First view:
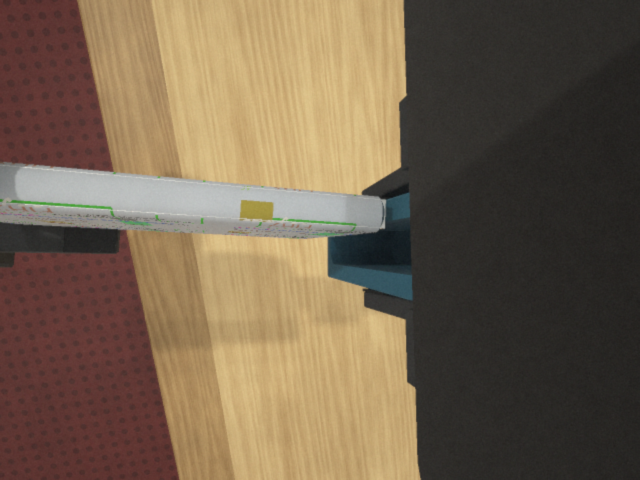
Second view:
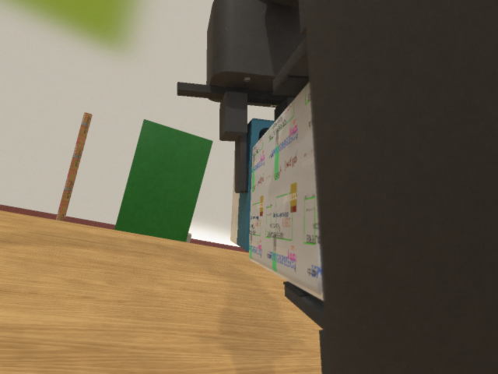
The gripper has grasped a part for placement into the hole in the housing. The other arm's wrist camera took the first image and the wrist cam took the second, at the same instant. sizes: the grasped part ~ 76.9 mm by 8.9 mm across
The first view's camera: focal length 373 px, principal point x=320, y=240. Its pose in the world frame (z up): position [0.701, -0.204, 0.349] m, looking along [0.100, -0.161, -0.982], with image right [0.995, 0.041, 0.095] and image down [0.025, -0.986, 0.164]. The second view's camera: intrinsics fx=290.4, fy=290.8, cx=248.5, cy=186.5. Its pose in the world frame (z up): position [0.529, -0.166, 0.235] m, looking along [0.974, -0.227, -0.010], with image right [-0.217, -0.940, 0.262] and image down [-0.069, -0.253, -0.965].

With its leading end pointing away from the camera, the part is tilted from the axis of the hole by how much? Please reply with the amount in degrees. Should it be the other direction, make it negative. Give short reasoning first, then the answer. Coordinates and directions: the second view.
Leading end at x=256, y=201
50 mm back along its center line: x=279, y=193
If it were straight, that would be at x=284, y=200
The difference has a component of 3.0 px closer to the camera
At about 1.86 px/mm, that's 3.0 / 1.86 = 1.6 mm
Its back end leans asin(1.6 / 50) = 2° that way, so its leading end points farther from the camera
So: 2
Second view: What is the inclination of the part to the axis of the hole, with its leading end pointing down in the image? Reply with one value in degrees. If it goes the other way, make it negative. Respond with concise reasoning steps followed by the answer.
Leading end at x=256, y=201
50 mm back along its center line: x=279, y=193
If it were straight, that would be at x=284, y=200
The difference has a component of 7.1 px up in the image
At about 1.98 px/mm, that's 7.1 / 1.98 = 3.6 mm
Its back end leans asin(3.6 / 50) = 4° that way, so its leading end points down in the image
So: 4
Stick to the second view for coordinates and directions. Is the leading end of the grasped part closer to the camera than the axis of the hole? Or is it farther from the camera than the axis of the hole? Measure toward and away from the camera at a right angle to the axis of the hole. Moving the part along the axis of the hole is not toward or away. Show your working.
The second view: leading end at x=256, y=201, hole at x=265, y=184
The first view: leading end at x=333, y=223, hole at x=364, y=246
Let g be the gap along the axis, d the offset away from the second view's camera, and s the offset downward in the second view
s ≈ 10.5 mm
In the second view it looks -8.4 mm out along the axis: 0.31 g + 0.95 d - 0.08 s = -8.4
In the first view it looks 10.3 mm out along the axis: 0.94 g - 0.07 d + 0.34 s = 10.3
Solving: g = 6.4 mm, d = -10.0 mm
So: closer
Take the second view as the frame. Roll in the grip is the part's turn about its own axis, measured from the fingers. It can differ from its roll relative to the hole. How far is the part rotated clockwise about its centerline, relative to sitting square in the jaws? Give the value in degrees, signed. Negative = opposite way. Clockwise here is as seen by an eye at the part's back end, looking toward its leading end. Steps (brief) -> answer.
Across its leading end, its midline runs from x=254, y=258 to x=258, y=147
Square in the fingers, that would run from x=260, y=258 to x=253, y=146
So it's rolled about 6° clockwise
So: 6
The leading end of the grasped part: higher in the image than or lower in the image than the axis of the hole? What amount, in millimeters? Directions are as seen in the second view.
10.5 mm lower
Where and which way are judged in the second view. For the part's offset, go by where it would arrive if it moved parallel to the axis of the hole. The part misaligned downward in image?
Yes
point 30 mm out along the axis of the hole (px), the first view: x=266, y=247
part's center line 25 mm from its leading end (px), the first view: x=258, y=218
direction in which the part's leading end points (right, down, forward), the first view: [0.96, 0.05, 0.29]
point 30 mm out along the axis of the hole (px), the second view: x=281, y=181
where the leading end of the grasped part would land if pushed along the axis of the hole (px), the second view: x=254, y=201
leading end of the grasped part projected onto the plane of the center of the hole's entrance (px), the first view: x=352, y=223
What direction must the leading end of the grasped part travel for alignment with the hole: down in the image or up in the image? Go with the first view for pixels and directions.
down
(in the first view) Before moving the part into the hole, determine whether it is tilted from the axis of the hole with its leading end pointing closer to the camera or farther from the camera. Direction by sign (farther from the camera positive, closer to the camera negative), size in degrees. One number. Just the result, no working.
4
